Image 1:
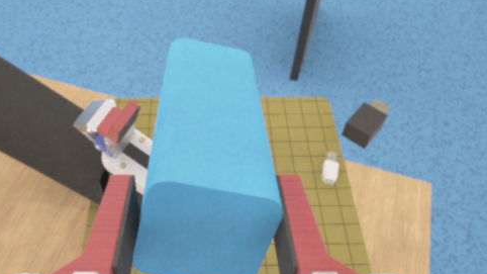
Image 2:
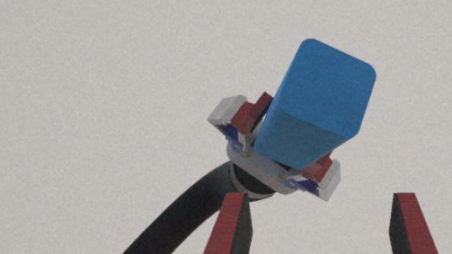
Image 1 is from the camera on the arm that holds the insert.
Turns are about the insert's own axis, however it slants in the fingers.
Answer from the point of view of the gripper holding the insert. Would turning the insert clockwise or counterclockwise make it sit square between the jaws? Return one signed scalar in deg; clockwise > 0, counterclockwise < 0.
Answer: -13
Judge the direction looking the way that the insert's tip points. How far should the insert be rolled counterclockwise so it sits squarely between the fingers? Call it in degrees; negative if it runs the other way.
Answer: +13
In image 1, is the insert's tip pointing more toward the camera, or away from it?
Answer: away
